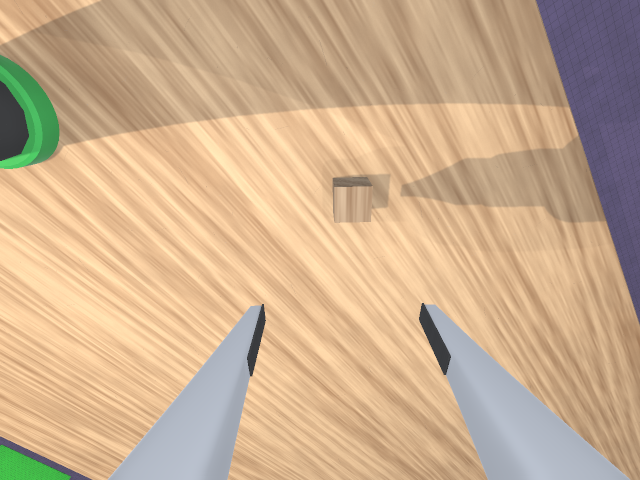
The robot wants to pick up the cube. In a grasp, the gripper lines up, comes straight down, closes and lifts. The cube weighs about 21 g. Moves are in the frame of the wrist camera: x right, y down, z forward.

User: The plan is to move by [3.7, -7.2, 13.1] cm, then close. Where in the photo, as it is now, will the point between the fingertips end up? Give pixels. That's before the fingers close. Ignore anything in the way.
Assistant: [370, 199]

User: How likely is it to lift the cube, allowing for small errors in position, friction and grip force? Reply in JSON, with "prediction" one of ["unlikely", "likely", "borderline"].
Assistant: {"prediction": "borderline"}

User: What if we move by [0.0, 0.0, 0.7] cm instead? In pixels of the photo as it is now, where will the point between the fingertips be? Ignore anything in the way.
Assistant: [341, 308]

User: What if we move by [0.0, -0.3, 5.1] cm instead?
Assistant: [336, 287]
